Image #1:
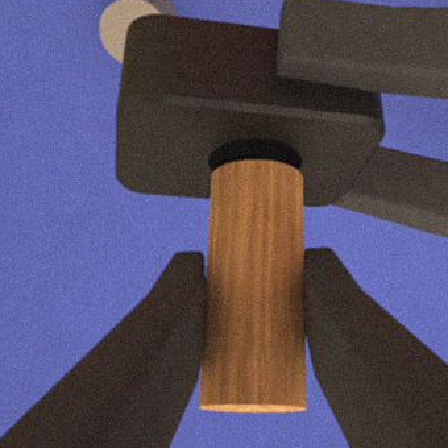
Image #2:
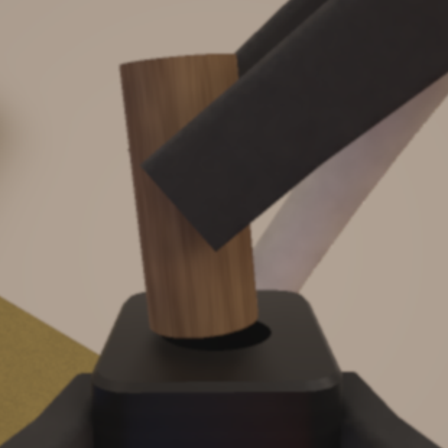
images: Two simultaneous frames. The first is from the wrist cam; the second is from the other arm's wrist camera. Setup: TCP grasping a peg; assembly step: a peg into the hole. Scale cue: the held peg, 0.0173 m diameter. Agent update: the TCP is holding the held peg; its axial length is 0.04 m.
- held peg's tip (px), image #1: (257, 179)
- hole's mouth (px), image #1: (255, 163)
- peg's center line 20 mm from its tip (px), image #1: (255, 284)
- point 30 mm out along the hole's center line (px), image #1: (256, 323)
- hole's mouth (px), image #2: (216, 331)
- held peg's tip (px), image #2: (204, 319)
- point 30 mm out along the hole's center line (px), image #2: (215, 142)
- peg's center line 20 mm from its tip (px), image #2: (191, 194)
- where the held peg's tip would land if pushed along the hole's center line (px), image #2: (204, 333)
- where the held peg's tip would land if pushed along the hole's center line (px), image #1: (257, 168)

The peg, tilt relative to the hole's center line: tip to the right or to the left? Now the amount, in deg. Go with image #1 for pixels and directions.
1° right

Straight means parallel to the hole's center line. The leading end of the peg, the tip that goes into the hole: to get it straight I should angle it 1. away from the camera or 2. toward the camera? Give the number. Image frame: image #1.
1

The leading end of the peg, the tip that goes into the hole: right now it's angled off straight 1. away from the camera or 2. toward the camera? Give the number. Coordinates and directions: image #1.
2

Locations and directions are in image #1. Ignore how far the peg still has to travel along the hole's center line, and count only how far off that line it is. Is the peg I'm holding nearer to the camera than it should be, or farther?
It's farther than it should be.

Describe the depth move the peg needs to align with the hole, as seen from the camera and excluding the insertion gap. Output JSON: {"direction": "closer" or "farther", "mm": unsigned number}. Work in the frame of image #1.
{"direction": "closer", "mm": 2.1}

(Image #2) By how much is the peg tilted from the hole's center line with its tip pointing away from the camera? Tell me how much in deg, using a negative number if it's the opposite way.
-1
